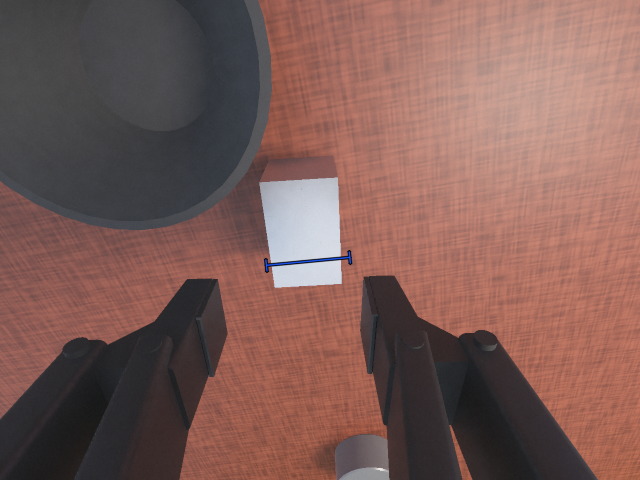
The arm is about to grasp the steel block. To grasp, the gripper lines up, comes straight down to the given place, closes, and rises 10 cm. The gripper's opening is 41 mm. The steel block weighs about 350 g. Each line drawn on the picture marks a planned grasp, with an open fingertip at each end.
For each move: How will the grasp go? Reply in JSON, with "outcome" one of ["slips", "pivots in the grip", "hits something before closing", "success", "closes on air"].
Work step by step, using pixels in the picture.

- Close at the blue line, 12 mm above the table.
Open fingertips: (266, 265) and (349, 257)
Way in: clear.
The fingers overlap it by 20 mm from their tips.
Width at the pads: 29 mm
Once gripped, the pads press on it head-on.
Weight: about 350 g
Center of mass: (304, 220), 21 mm horizontally from the middle of where it's gripped
The pads can hold that.
Answer: {"outcome": "success"}
